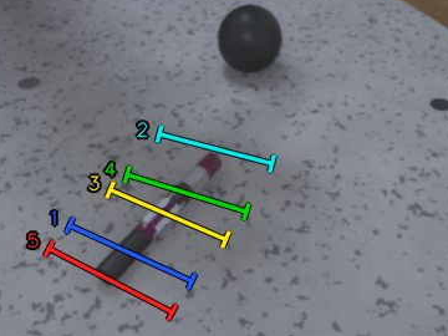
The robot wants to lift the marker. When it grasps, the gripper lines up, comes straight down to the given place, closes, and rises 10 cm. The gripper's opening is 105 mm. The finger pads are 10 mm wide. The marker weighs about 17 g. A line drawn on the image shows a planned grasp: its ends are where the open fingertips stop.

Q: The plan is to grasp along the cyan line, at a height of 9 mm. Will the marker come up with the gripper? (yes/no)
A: no
